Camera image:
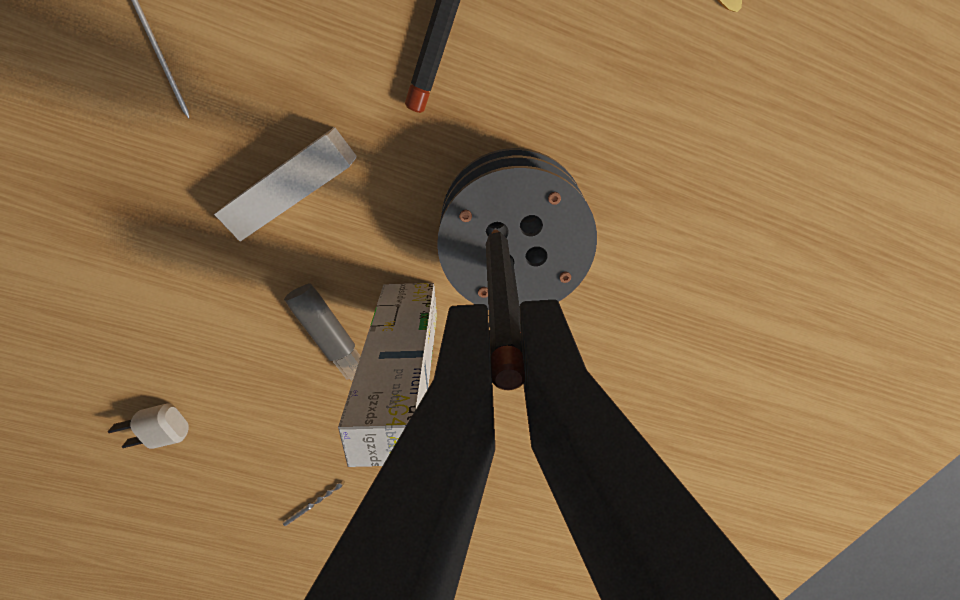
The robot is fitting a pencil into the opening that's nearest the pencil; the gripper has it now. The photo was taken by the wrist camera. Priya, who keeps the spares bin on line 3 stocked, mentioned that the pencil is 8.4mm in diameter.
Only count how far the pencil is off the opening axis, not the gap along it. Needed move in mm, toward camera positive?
-4 mm
